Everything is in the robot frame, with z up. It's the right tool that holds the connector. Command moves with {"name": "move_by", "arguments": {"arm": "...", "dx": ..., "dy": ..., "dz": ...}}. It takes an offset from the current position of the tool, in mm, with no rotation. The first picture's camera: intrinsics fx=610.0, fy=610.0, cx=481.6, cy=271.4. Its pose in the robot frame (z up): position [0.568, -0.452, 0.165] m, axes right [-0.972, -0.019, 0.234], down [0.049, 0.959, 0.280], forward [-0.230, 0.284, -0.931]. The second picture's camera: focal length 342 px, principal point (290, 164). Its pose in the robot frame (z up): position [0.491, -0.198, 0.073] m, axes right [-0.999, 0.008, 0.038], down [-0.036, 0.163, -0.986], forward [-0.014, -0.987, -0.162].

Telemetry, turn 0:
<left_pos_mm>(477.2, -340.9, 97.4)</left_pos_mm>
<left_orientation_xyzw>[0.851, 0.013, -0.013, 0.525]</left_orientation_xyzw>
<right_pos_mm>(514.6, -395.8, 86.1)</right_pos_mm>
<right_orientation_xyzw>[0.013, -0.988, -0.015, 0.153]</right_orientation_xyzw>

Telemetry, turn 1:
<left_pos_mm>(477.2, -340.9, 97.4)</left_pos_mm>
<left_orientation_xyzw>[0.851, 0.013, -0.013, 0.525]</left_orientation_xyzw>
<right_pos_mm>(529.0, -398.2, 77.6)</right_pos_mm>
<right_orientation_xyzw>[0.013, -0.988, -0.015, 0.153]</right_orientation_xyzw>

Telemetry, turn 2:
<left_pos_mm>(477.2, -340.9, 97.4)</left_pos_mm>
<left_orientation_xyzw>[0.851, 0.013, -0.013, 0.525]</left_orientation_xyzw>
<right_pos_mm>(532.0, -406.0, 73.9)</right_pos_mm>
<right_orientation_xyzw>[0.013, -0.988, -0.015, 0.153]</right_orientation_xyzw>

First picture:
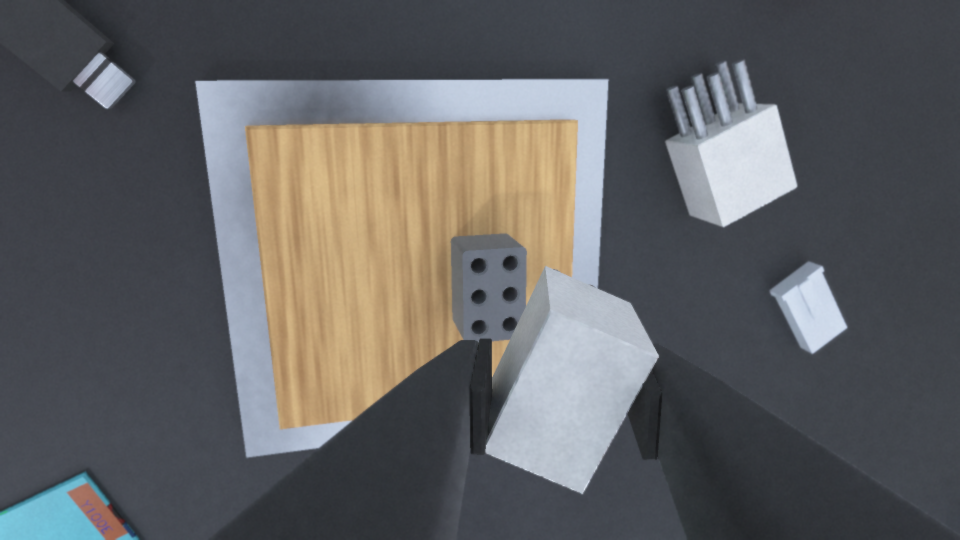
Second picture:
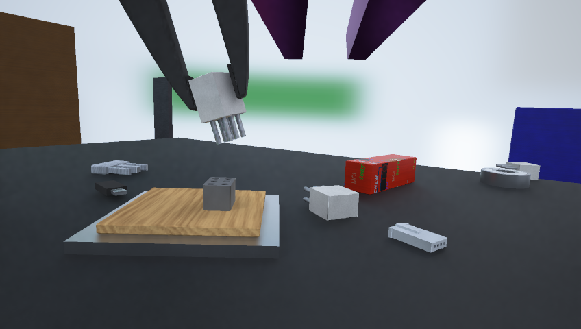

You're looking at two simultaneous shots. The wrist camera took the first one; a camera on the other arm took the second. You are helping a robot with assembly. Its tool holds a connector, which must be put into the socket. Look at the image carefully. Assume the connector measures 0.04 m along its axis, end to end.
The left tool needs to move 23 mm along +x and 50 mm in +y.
{"name": "move_by", "arguments": {"arm": "left", "dx": 23.0, "dy": 50.0, "dz": 0.0}}
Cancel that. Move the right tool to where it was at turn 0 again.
{"name": "move_by", "arguments": {"arm": "right", "dx": -17.4, "dy": 10.2, "dz": 12.2}}
